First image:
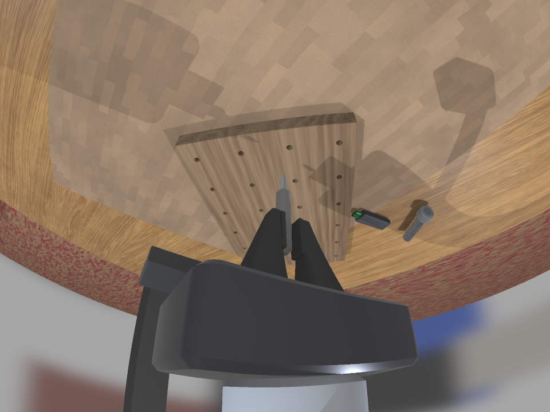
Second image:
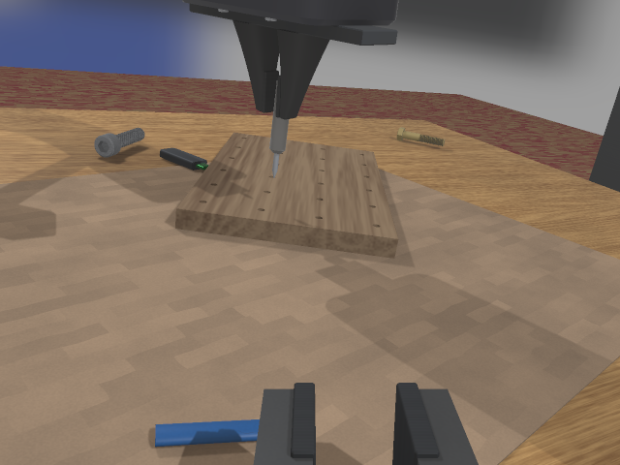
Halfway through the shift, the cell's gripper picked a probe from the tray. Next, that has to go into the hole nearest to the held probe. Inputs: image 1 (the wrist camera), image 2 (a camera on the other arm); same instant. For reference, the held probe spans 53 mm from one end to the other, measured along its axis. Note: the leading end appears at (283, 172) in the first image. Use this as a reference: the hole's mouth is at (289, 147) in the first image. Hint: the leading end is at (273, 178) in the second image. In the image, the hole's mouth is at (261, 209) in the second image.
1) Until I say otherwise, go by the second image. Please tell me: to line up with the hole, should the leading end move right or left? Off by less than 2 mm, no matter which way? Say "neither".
Left
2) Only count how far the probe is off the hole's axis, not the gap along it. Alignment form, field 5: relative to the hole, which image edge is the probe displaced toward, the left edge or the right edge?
Right edge
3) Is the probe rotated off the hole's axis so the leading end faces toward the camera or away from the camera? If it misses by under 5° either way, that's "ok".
ok
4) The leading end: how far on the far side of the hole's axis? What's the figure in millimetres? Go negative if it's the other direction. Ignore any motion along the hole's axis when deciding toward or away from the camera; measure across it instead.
4.5
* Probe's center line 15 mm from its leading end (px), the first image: (283, 192)
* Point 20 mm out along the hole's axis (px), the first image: (290, 169)
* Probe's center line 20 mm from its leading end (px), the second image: (278, 141)
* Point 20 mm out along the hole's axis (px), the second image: (264, 174)
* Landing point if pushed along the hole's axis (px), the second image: (270, 208)
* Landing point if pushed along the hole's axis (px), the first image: (283, 153)
